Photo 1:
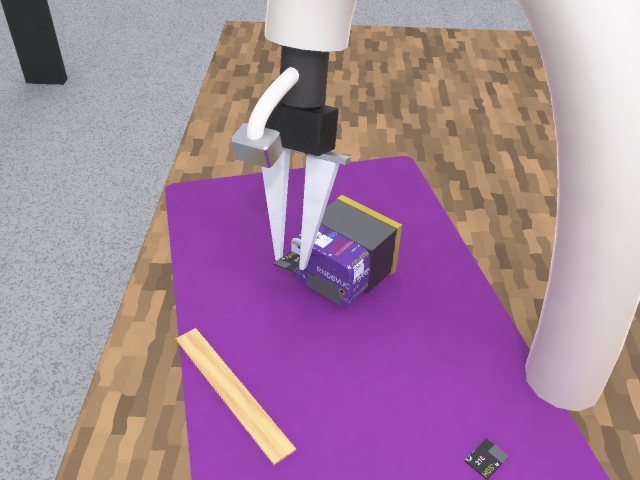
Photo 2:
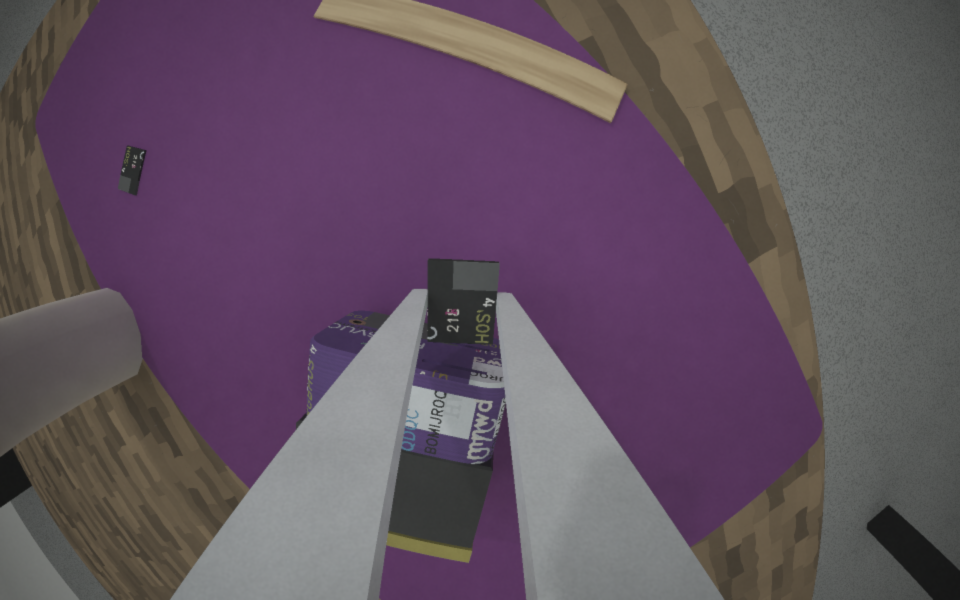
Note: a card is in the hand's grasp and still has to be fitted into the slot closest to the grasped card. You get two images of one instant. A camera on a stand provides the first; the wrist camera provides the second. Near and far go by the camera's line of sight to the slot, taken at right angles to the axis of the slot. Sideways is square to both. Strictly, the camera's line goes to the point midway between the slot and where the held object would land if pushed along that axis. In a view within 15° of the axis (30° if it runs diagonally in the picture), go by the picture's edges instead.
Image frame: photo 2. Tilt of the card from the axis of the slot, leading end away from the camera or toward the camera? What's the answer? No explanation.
Away
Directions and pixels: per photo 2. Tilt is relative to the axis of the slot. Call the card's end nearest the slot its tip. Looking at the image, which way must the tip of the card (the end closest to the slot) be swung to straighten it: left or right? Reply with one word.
left
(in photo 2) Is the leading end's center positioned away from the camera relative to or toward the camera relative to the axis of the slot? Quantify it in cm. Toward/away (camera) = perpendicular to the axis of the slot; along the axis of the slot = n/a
Away, 0.02 cm
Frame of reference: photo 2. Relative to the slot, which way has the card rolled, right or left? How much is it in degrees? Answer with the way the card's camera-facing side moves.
Right, 6.1°
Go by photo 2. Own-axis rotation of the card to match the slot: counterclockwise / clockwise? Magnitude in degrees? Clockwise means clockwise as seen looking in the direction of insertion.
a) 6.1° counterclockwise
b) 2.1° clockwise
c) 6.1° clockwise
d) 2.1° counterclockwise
c
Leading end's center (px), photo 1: [299, 256]
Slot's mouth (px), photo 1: [306, 251]
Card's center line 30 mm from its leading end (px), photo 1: [284, 266]
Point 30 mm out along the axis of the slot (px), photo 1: [287, 266]
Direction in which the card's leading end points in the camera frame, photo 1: [0.51, -0.33, 0.79]
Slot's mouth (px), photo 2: [454, 367]
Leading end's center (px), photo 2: [460, 342]
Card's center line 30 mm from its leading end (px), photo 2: [463, 266]
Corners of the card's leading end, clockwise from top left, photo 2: [428, 339], [492, 341], [492, 344], [427, 342]
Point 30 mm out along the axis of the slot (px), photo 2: [469, 289]
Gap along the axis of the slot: 1.00 cm
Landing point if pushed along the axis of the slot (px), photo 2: [455, 366]
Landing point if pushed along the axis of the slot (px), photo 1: [306, 251]
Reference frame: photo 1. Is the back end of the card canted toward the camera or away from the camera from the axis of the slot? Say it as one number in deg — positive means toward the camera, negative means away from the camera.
16.3
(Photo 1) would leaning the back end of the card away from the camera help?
yes
